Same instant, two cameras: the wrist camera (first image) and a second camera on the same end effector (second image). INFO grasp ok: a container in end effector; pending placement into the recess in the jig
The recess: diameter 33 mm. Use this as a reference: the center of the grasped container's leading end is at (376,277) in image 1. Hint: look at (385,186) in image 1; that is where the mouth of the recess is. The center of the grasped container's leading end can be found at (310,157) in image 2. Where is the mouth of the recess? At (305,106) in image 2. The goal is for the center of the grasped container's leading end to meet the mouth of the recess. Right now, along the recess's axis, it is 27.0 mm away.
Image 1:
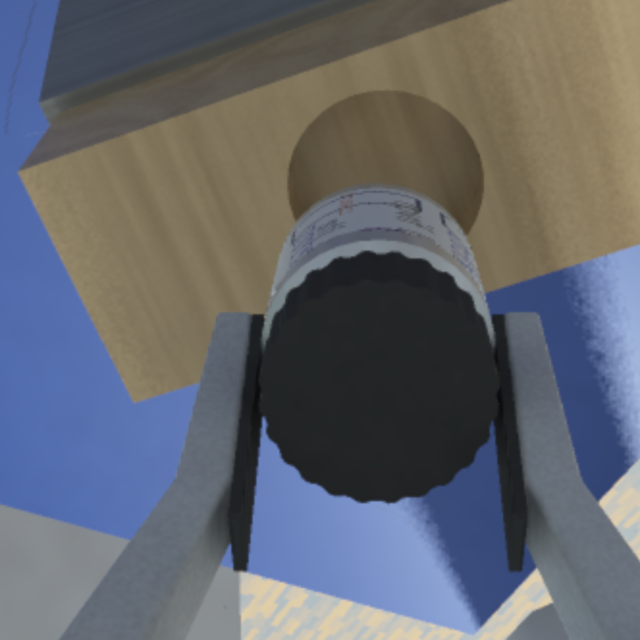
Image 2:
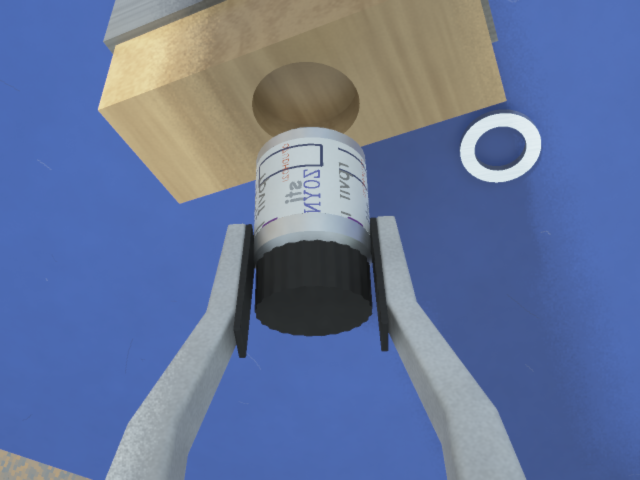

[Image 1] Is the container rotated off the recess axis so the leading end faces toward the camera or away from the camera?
Away

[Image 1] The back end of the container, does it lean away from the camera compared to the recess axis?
No

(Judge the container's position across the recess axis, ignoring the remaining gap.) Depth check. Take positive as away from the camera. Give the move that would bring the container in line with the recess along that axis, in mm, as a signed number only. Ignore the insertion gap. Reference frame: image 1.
-4.4
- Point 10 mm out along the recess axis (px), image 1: (385,208)
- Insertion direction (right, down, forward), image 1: [0.00, -0.46, 0.89]
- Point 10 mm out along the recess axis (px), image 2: (306,128)
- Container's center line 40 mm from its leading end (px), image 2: (313,286)
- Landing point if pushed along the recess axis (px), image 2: (309,94)
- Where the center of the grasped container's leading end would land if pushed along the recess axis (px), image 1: (376,211)
